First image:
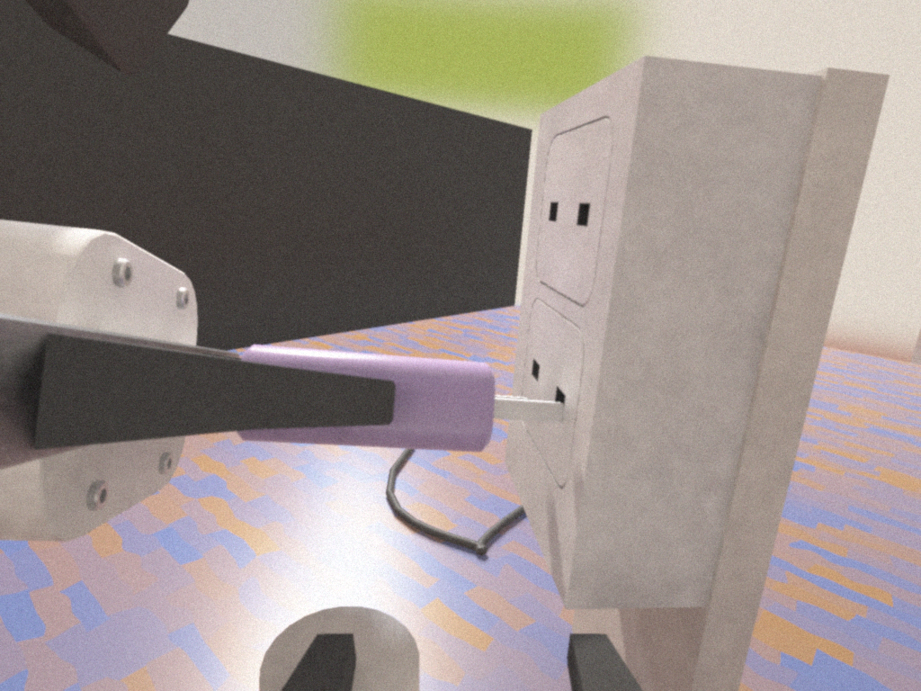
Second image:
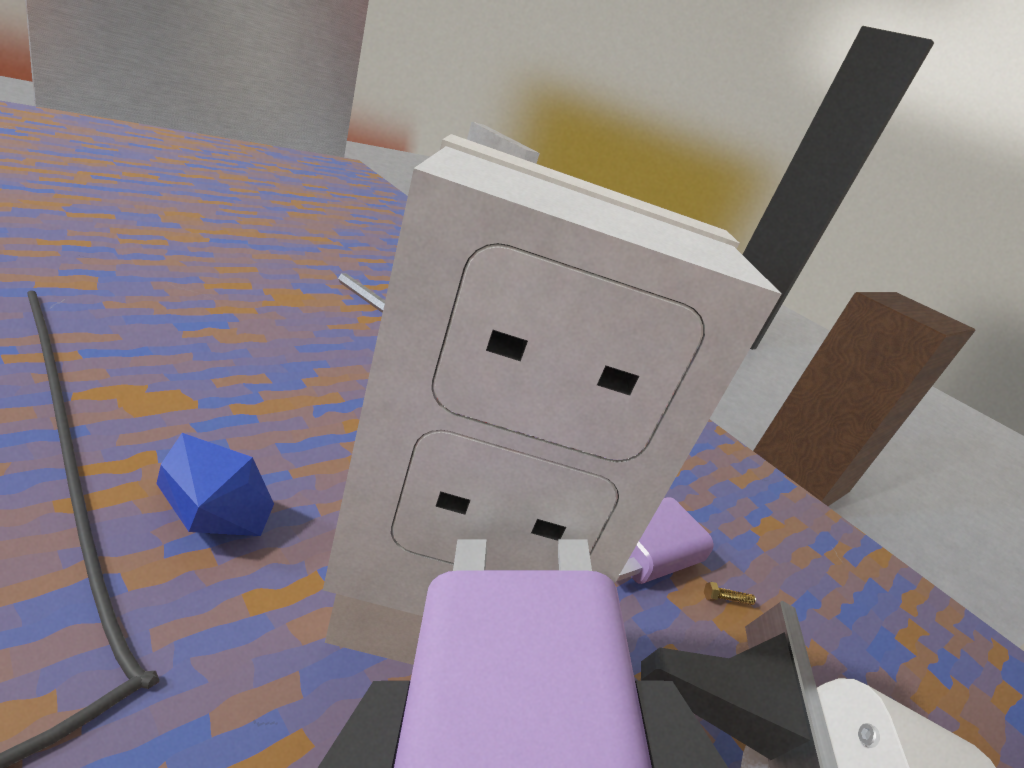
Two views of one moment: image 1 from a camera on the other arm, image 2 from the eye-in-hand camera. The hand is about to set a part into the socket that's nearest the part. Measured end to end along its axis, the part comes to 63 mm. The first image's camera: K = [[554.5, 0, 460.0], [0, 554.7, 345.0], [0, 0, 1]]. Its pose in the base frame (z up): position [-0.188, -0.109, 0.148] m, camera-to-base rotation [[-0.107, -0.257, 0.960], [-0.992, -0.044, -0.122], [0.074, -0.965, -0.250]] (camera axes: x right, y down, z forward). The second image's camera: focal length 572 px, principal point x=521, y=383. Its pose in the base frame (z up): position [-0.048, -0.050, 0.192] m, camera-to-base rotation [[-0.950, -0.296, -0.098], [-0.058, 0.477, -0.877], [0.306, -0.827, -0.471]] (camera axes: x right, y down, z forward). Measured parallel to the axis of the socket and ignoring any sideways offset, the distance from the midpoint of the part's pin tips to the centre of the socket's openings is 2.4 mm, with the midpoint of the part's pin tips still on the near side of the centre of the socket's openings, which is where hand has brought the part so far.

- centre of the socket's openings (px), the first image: x=546, y=383
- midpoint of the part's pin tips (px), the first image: x=541, y=408
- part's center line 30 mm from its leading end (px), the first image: x=411, y=400
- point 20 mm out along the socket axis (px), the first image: x=464, y=380
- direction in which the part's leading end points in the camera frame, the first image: [0.98, 0.08, 0.18]
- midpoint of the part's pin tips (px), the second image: x=522, y=544
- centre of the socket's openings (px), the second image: x=501, y=516
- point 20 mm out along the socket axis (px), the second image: x=492, y=589
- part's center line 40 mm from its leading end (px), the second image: x=522, y=721
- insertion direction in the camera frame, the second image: [0.05, -0.48, 0.88]
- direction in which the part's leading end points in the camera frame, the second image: [0.00, -0.45, 0.89]
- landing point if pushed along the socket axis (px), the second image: x=522, y=537
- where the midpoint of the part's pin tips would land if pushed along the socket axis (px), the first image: x=552, y=409
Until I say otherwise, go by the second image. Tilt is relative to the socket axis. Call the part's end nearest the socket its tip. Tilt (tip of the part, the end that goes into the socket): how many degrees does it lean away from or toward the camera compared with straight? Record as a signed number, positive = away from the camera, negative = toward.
2°
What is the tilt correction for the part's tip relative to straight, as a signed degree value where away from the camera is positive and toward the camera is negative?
-2°
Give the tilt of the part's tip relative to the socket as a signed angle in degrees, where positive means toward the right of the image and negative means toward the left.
-3°
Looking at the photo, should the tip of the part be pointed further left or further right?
It should be pointed further right.
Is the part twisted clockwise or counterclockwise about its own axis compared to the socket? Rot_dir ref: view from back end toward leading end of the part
counterclockwise
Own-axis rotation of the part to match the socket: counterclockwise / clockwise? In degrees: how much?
clockwise, 18°
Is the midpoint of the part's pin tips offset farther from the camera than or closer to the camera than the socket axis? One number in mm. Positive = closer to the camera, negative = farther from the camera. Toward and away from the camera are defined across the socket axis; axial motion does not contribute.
-5.3
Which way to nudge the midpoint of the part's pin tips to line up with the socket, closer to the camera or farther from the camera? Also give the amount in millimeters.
closer, 5.3 mm
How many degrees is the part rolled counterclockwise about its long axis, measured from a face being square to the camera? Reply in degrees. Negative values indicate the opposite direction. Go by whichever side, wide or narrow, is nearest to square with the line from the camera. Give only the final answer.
0
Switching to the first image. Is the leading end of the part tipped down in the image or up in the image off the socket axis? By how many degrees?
down, 2°
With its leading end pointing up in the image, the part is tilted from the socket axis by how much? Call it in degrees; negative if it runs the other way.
-2
